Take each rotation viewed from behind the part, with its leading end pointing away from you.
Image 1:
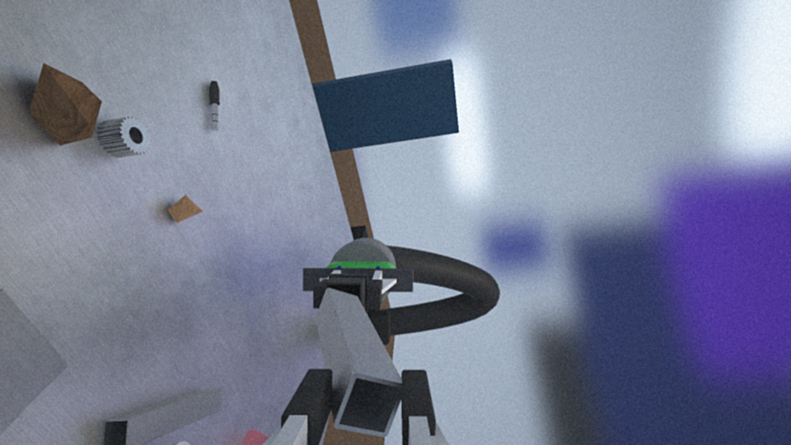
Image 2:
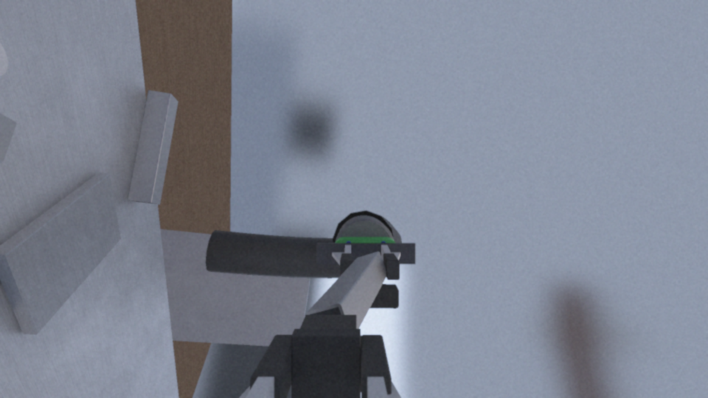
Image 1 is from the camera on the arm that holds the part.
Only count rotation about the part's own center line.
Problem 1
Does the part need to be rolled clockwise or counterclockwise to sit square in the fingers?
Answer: counterclockwise

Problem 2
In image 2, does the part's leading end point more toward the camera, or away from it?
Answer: toward

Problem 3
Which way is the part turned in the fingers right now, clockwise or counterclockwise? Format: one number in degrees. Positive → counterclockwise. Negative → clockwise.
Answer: -21
